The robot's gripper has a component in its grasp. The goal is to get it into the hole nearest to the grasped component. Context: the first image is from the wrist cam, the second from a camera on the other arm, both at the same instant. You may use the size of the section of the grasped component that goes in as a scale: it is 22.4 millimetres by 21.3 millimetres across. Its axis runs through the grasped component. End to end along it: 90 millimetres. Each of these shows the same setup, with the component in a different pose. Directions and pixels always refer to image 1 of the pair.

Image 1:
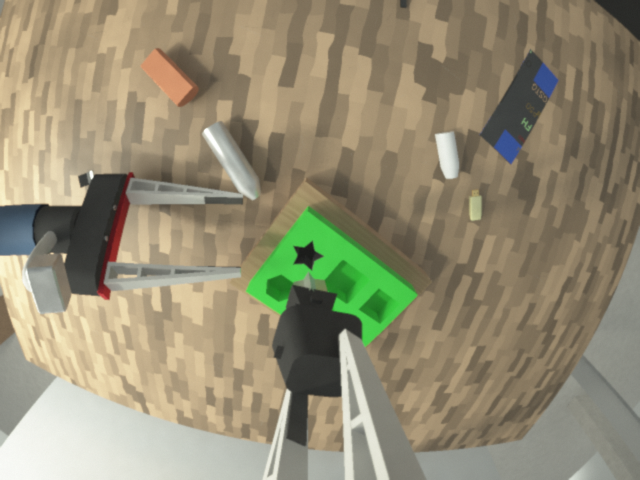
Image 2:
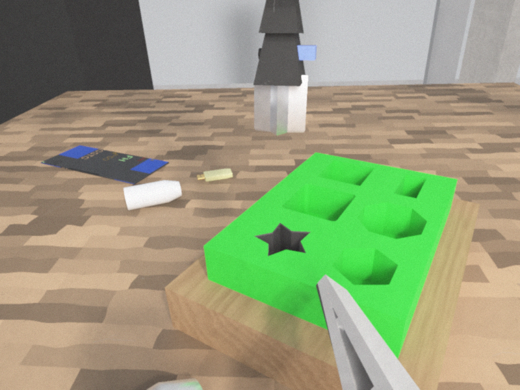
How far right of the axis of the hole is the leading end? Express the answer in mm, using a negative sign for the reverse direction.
3.4
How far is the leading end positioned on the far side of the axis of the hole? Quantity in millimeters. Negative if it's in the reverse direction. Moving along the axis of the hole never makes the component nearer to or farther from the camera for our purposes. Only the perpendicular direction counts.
-0.8
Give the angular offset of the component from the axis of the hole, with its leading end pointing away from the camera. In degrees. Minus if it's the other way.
-3
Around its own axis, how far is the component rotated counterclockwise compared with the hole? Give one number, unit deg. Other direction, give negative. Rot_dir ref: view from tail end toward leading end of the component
21
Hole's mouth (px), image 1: x=307, y=255
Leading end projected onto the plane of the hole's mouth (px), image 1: x=310, y=255

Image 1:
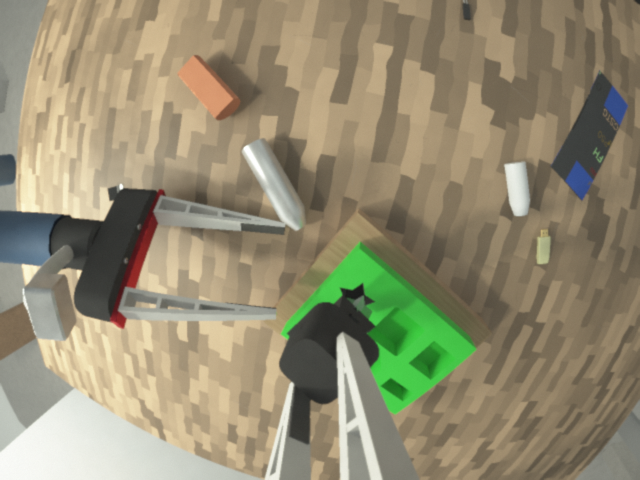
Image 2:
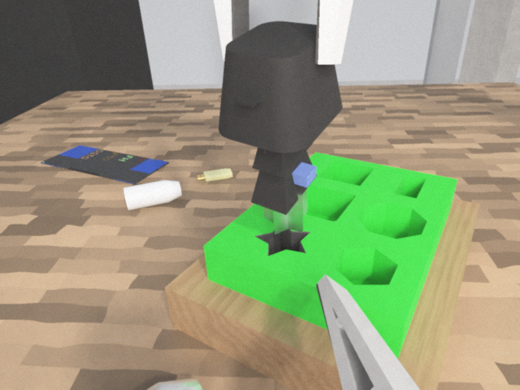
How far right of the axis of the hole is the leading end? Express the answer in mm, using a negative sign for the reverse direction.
2.2
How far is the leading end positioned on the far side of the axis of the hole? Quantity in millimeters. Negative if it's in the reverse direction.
1.8
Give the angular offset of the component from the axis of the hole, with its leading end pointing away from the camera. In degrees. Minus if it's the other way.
3
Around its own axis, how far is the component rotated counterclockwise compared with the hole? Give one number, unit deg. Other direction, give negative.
-1
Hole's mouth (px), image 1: x=355, y=299
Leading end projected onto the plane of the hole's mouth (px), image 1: x=357, y=302
